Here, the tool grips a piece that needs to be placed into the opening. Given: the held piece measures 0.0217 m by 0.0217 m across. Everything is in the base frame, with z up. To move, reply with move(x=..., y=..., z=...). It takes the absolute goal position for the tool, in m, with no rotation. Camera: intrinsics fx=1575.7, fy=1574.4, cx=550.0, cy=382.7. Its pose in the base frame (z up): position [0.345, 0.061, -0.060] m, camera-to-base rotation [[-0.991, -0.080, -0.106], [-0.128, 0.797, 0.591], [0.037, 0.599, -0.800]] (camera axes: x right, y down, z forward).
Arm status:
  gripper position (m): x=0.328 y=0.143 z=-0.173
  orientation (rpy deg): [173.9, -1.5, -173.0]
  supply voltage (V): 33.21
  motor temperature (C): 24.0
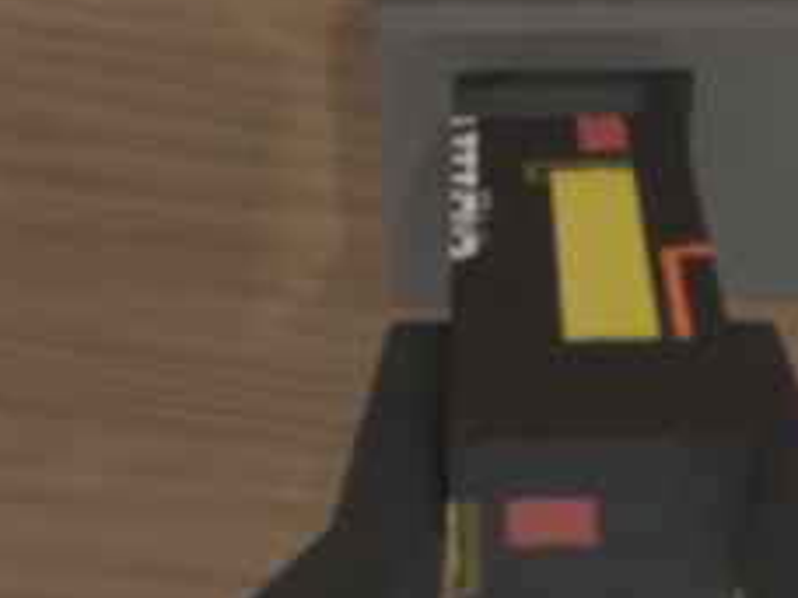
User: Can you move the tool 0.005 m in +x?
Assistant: move(x=0.333, y=0.143, z=-0.173)
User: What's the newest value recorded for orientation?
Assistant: [173.9, -1.5, -173.0]
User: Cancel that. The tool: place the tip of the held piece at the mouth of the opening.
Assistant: move(x=0.327, y=0.143, z=-0.181)
